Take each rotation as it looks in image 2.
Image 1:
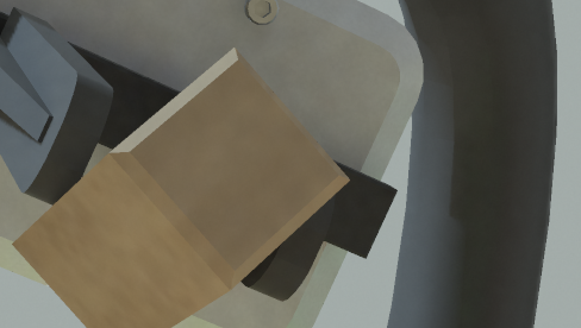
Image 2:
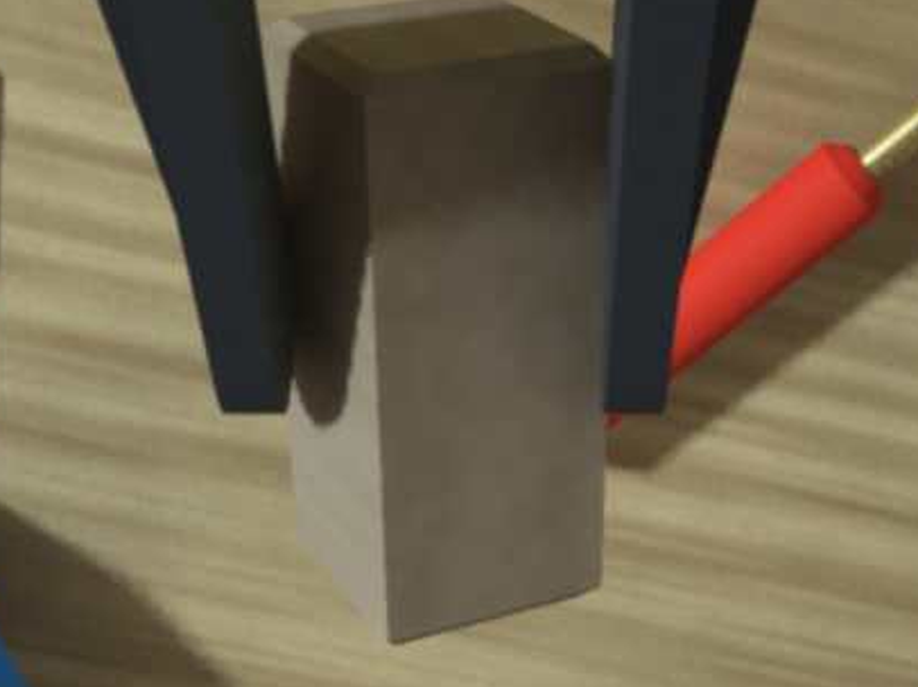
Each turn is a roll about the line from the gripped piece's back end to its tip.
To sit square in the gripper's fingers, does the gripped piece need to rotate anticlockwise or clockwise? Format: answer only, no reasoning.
clockwise
